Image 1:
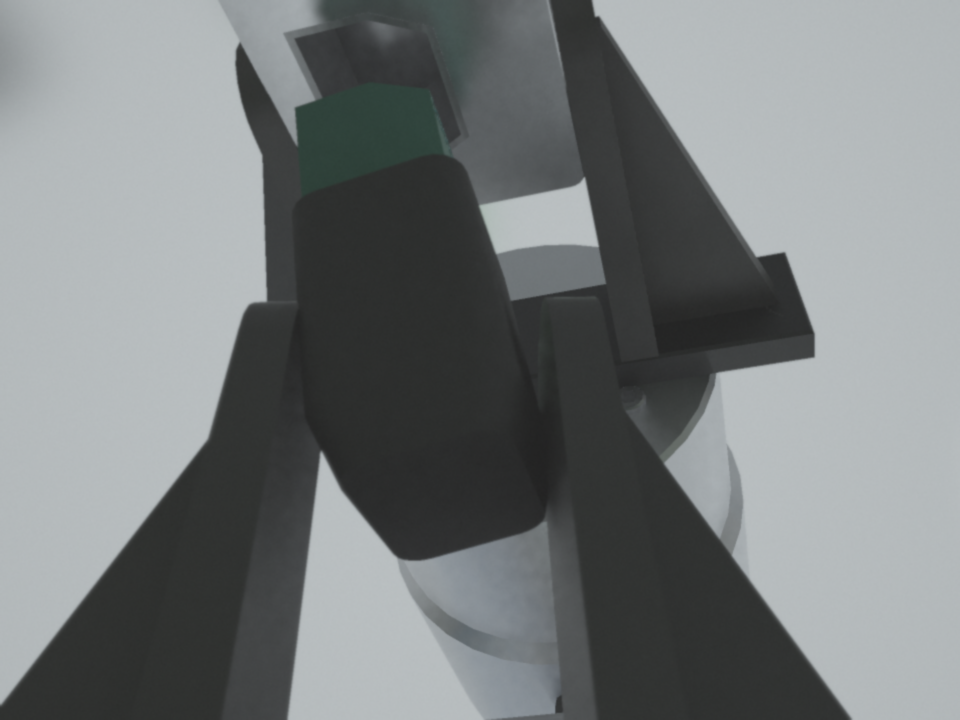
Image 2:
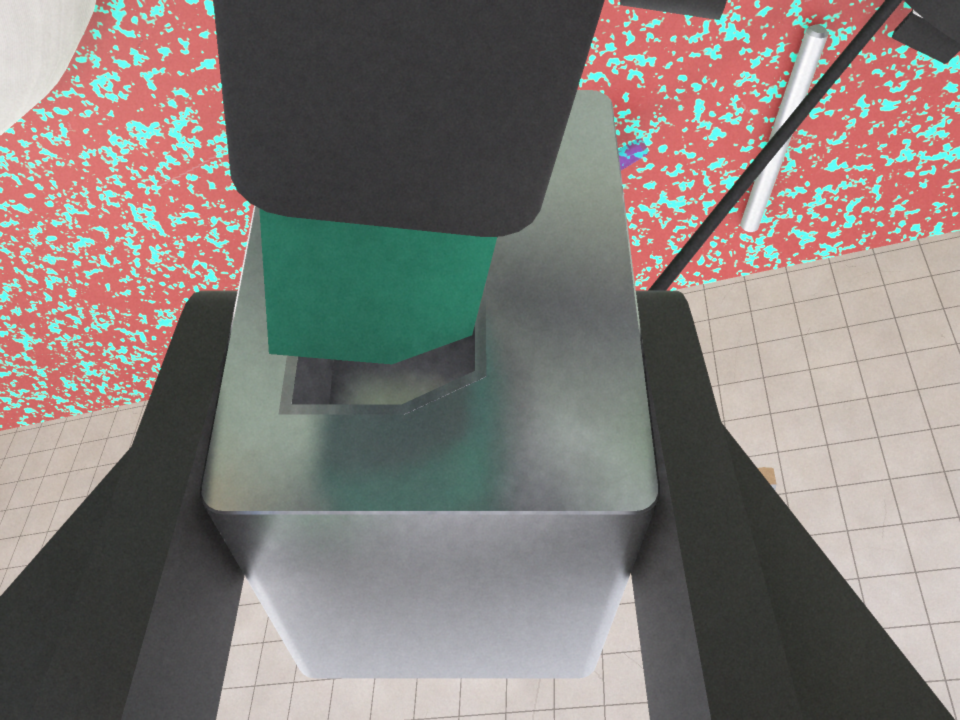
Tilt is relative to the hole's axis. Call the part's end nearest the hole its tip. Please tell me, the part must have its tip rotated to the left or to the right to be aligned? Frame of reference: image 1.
To the right.
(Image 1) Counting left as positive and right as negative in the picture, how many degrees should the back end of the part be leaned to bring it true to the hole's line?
8°
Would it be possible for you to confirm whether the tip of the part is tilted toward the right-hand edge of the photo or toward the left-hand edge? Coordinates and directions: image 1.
It is tilted toward the left-hand edge.
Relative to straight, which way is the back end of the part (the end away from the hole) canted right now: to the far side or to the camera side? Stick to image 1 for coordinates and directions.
Camera side
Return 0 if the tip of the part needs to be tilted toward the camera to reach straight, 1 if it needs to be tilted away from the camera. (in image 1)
0
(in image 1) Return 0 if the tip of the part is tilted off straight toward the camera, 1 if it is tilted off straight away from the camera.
1
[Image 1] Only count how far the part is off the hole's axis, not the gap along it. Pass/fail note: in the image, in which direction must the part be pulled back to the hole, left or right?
Left
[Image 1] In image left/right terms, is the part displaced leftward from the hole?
No
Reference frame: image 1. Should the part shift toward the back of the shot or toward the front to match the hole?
Toward the front
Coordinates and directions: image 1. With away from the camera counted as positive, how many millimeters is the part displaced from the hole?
2 mm
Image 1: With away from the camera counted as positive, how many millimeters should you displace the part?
-2 mm
